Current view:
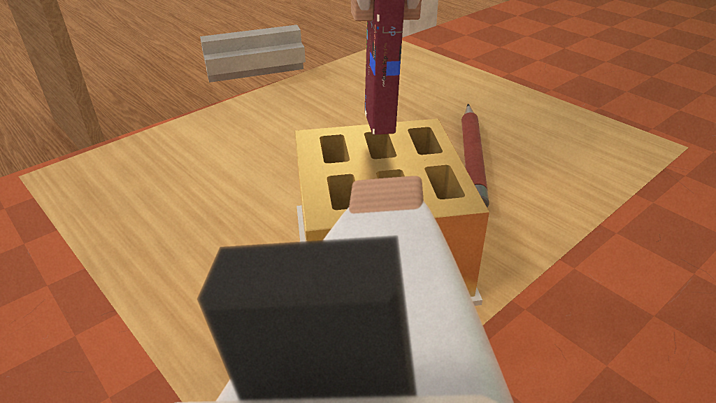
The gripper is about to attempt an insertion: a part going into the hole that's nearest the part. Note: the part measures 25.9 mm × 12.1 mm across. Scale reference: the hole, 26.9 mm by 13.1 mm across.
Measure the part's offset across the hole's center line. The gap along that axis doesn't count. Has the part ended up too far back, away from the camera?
Yes

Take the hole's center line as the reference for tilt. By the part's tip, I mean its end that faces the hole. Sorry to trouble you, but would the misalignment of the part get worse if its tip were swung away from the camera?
No

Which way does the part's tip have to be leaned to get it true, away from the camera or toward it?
Away

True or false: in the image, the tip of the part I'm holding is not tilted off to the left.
False

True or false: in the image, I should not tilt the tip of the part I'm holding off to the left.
True

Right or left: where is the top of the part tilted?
right
